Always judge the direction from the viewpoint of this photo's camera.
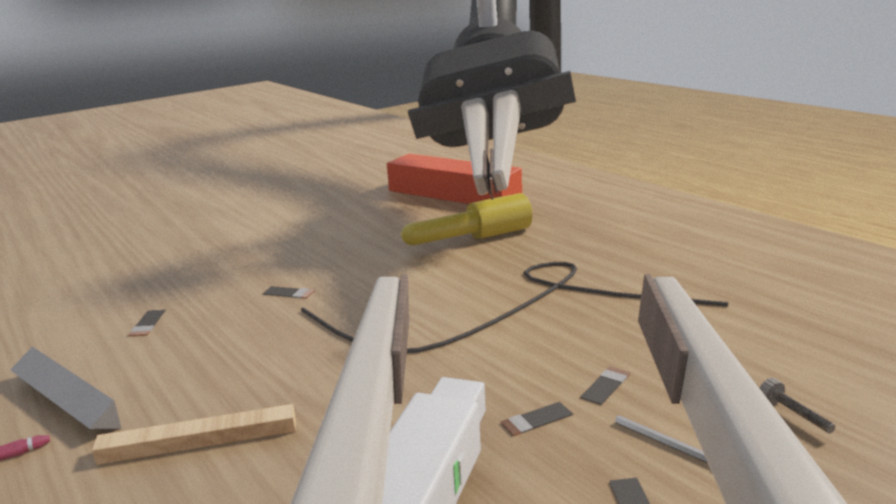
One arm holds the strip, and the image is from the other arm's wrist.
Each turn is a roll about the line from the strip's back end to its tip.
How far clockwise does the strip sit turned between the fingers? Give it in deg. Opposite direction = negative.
9
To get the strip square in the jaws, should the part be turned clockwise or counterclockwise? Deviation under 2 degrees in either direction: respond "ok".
Counterclockwise
